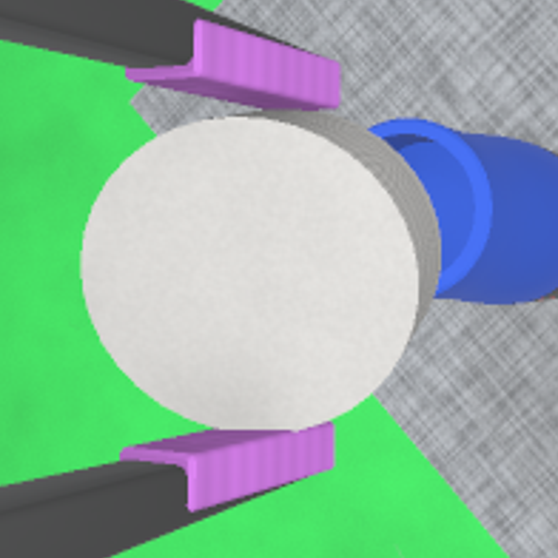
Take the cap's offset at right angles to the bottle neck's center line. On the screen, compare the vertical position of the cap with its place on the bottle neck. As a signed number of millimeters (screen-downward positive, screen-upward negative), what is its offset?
+7 mm
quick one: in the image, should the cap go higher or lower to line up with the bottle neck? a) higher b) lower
a
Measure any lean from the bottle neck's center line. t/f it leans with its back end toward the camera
true
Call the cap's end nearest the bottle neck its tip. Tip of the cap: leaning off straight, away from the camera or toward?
Away
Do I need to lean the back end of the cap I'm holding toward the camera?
No.
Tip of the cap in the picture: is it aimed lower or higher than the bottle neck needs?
higher
